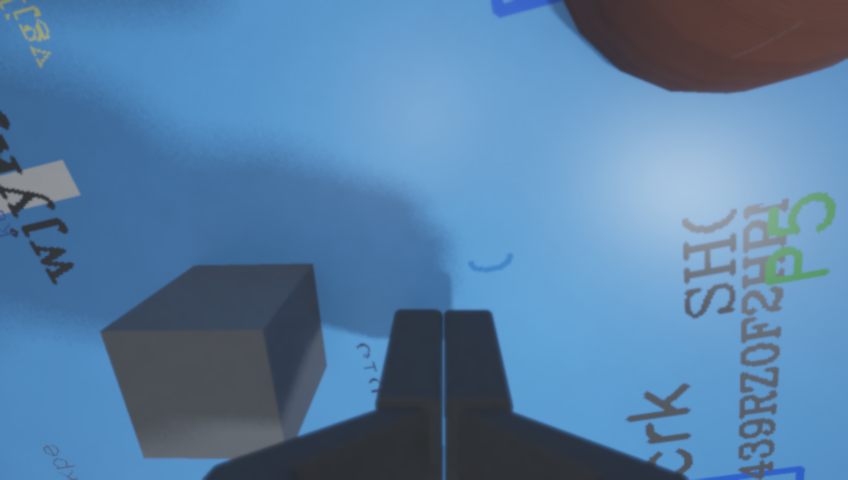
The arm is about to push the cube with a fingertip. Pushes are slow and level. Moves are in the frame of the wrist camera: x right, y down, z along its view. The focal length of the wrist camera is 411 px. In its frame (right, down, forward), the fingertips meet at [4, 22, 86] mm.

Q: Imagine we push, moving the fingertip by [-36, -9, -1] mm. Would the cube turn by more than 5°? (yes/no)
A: yes
